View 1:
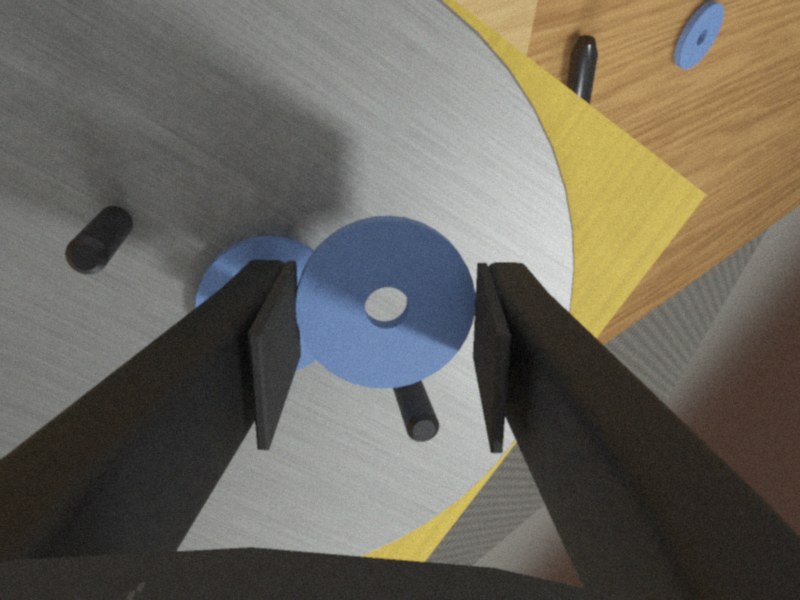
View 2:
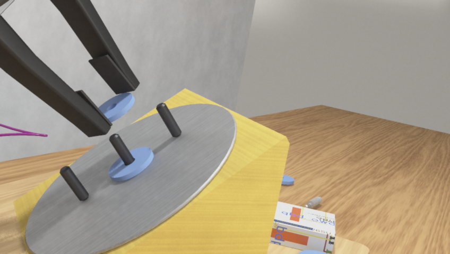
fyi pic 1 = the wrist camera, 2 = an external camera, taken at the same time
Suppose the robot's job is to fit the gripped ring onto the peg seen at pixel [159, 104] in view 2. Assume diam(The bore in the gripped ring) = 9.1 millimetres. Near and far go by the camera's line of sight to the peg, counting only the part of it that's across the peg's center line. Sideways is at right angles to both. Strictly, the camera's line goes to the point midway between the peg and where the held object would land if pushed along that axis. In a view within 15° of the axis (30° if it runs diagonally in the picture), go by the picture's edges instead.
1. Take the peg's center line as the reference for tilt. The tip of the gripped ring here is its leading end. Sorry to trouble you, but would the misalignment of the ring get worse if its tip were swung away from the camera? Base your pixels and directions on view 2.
Yes

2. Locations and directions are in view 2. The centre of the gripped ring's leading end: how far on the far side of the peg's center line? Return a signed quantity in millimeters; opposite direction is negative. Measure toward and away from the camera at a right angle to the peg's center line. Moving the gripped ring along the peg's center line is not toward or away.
+20.6

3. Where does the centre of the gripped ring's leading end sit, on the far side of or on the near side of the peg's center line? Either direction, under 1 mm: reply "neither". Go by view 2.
Far side

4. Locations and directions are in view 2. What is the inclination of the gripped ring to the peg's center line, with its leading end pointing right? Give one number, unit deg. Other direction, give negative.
+2.0
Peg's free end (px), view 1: (424, 430)
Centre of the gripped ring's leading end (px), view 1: (385, 300)
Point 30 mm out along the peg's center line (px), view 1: (452, 508)
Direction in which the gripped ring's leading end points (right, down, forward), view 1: [-0.11, -0.36, 0.93]
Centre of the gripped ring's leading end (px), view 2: (114, 111)
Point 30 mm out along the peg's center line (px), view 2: (140, 71)
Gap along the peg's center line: 7.2 mm
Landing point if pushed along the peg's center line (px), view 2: (119, 118)
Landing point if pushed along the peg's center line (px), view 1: (380, 289)
